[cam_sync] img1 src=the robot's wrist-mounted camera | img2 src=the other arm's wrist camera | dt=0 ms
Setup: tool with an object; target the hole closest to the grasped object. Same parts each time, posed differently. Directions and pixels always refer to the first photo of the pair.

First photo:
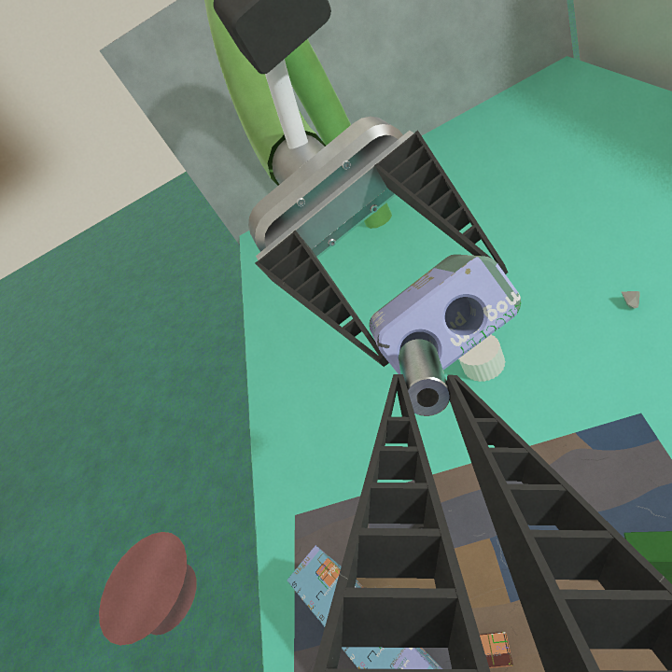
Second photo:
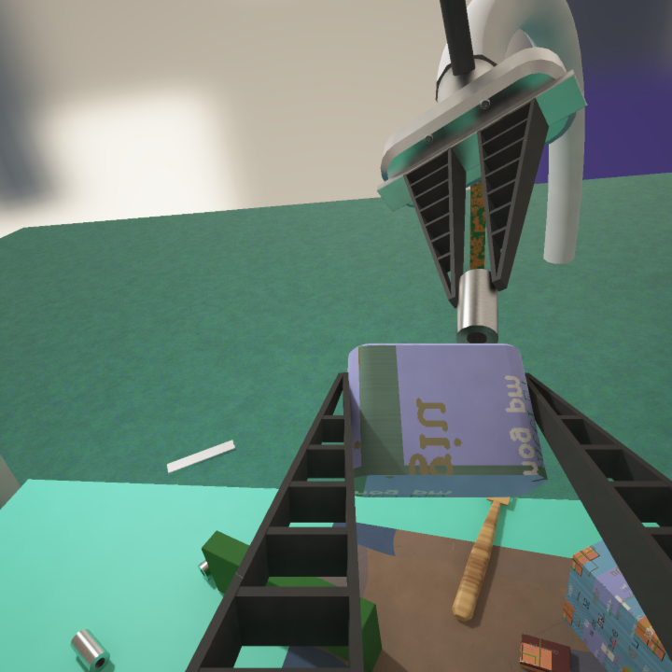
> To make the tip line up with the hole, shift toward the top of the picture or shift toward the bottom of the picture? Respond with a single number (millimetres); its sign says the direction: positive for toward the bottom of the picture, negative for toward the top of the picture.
0.0

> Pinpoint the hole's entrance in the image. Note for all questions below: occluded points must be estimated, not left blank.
(419, 351)

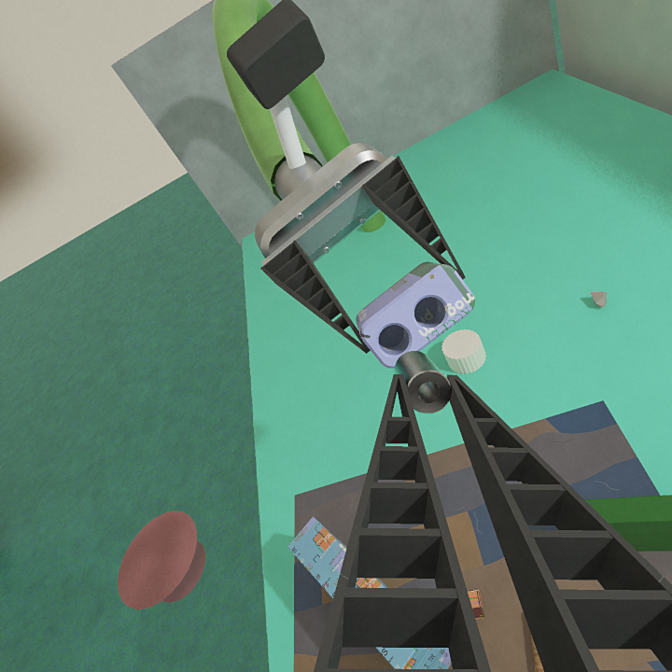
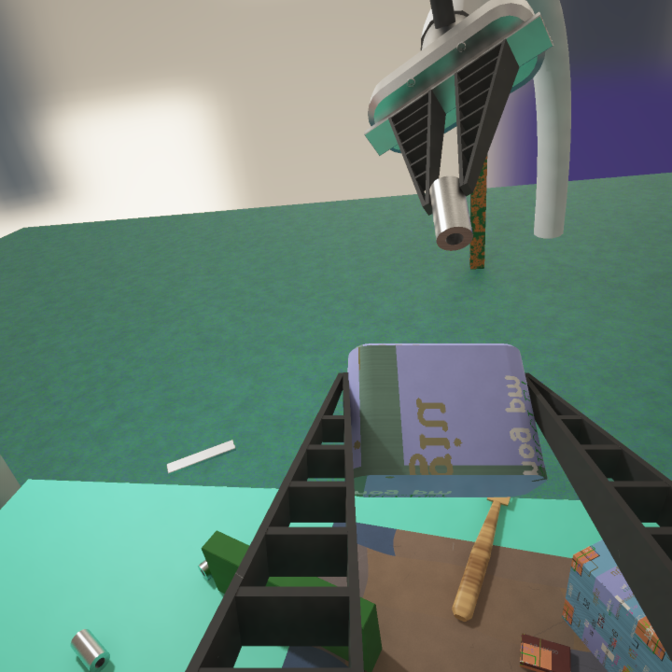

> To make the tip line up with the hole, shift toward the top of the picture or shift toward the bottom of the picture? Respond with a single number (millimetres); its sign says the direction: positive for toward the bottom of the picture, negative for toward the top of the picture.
0.0

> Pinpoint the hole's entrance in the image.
(394, 340)

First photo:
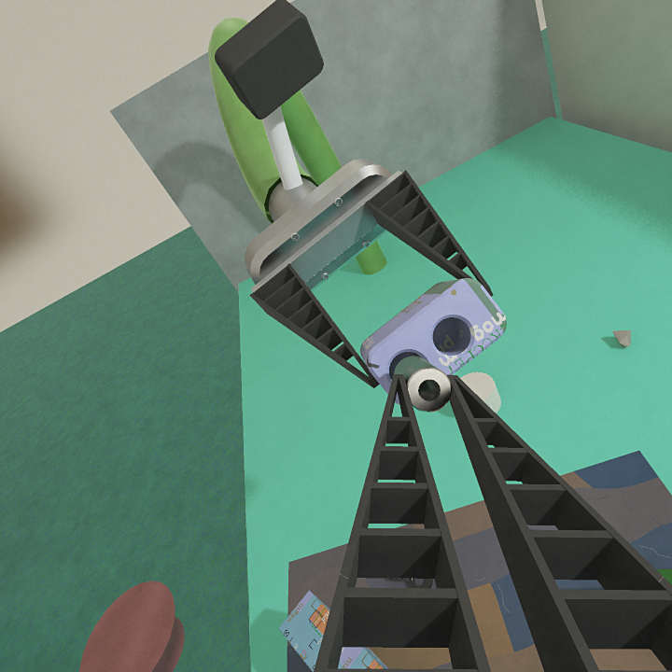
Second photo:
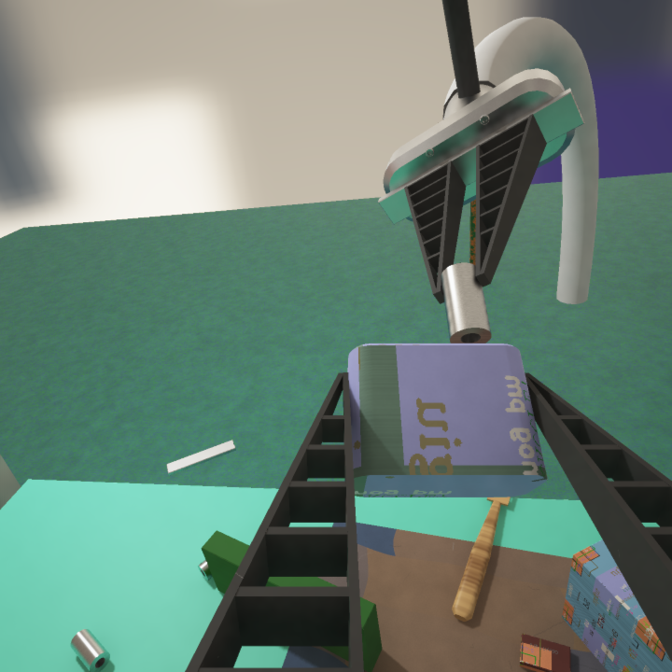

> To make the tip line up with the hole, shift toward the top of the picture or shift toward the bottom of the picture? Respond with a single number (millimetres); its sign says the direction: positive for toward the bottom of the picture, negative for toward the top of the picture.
0.0

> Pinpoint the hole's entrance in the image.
(408, 371)

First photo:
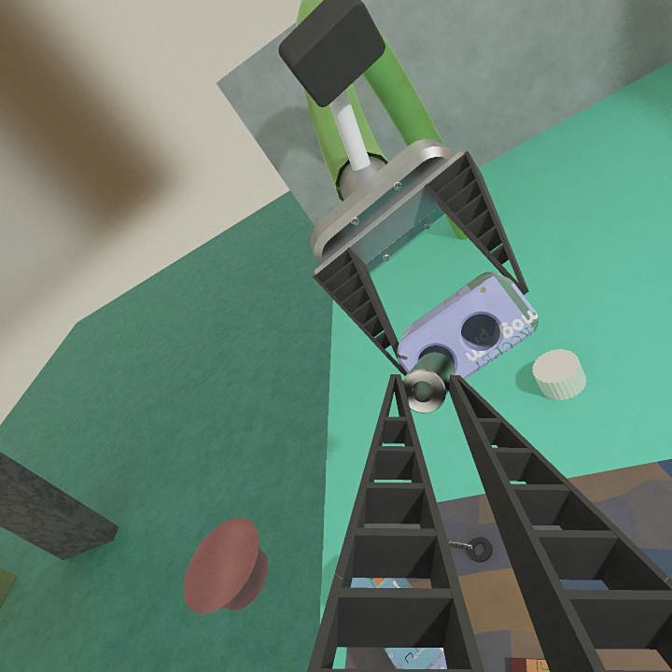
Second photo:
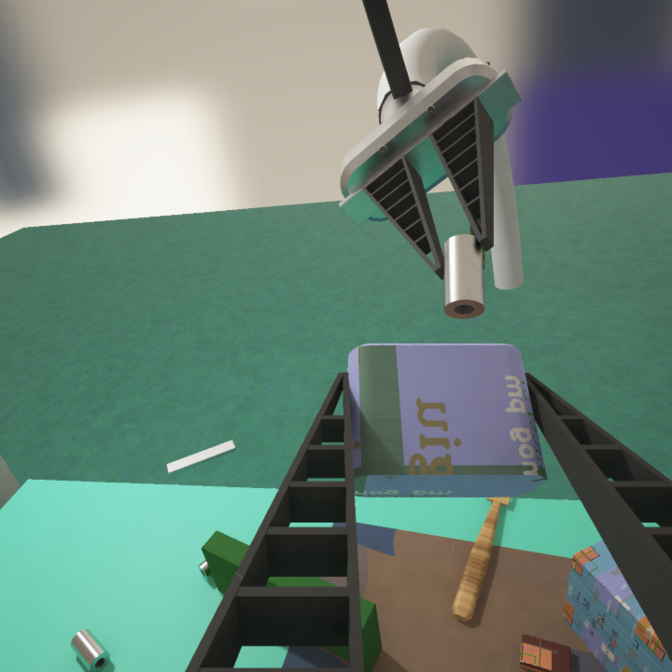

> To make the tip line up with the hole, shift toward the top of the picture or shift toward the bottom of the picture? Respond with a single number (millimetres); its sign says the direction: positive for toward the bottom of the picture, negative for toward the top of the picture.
2.1

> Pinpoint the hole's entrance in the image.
(435, 364)

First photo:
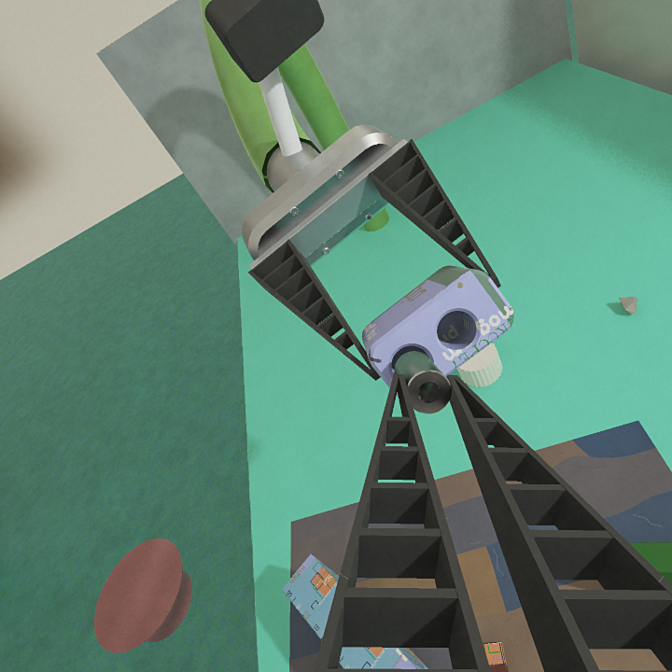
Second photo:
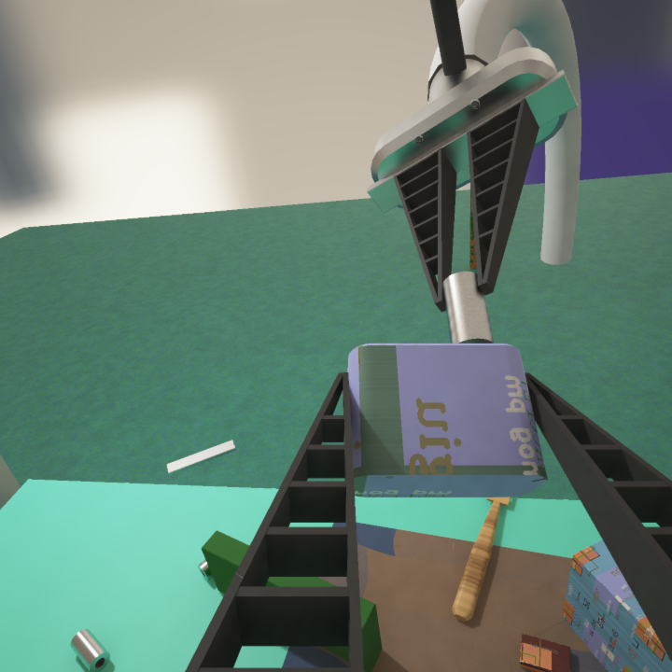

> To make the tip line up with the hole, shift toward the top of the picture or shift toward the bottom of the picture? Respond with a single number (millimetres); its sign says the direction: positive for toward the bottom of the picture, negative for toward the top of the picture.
-0.1

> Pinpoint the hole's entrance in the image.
(411, 365)

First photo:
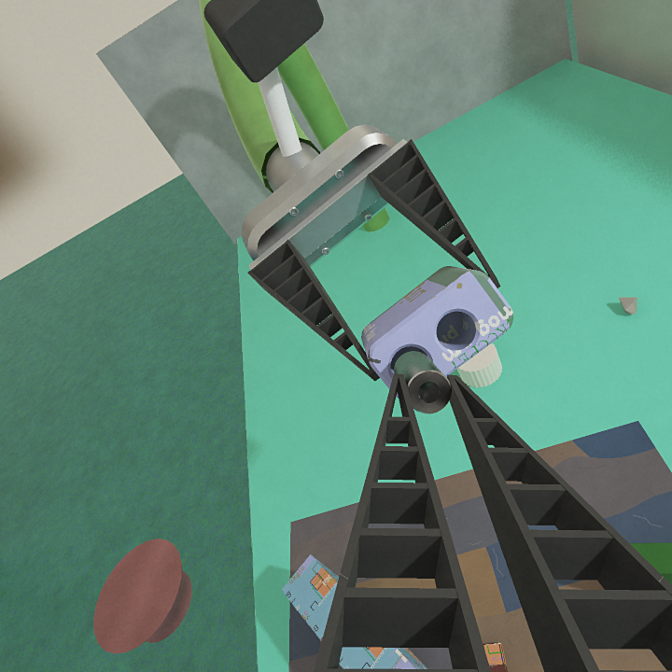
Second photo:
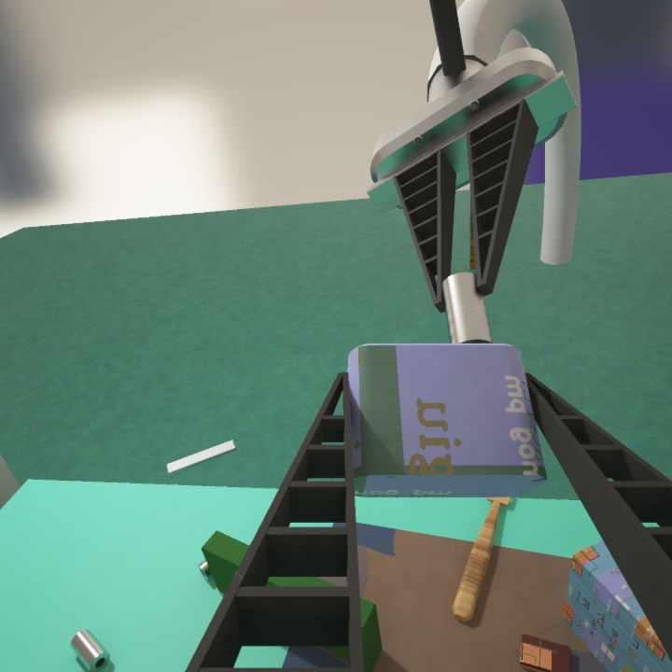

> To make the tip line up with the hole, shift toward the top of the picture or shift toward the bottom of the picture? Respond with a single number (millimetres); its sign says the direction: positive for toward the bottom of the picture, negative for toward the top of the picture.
0.1

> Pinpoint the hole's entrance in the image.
(410, 366)
